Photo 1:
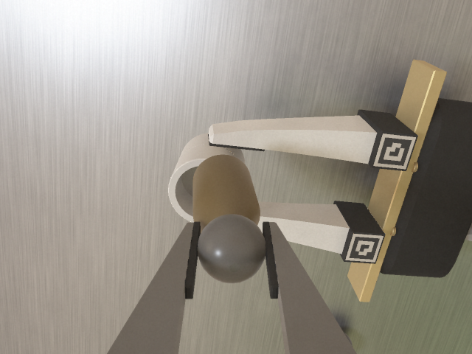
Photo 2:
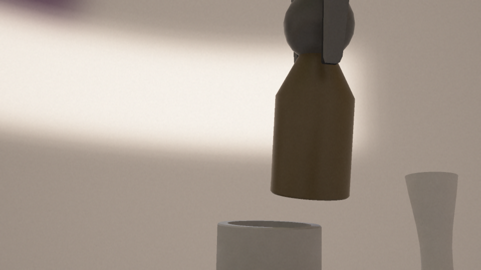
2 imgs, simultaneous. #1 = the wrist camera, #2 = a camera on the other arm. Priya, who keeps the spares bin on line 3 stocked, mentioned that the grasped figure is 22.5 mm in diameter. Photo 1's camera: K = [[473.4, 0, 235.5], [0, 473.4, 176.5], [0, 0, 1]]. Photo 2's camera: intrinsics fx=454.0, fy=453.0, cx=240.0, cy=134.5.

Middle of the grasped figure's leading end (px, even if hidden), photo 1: [221, 181]
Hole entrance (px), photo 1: [204, 193]
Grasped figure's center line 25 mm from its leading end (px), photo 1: [226, 211]
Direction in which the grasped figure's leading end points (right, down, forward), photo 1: [-0.09, -0.40, 0.91]
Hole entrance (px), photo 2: [269, 223]
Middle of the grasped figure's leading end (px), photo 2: [309, 194]
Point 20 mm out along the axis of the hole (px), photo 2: [270, 156]
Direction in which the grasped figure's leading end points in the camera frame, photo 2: [-0.05, 1.00, 0.01]
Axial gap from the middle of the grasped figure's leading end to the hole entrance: 9.0 mm
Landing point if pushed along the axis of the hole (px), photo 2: [309, 226]
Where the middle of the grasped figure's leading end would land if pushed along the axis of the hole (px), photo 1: [223, 171]

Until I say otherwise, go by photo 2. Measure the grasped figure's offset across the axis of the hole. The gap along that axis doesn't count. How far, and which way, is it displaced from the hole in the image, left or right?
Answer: 11.6 mm right

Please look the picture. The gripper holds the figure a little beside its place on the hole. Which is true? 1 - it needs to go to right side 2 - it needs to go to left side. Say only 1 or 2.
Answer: 2

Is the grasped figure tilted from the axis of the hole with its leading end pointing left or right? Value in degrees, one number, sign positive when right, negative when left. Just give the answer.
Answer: -3

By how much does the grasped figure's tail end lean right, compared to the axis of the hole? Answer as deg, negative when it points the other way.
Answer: 3

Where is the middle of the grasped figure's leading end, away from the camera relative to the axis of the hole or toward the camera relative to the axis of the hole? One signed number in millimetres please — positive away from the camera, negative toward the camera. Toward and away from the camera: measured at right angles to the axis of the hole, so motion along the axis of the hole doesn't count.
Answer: -4.9

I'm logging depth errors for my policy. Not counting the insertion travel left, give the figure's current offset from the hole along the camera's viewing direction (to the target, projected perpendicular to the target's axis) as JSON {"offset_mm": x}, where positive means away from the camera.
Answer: {"offset_mm": -4.9}

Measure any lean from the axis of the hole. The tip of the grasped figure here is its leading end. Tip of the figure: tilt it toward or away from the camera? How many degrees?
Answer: Toward, 7°

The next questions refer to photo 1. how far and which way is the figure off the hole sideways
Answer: 5.6 mm right

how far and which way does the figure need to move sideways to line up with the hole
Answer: 5.6 mm left
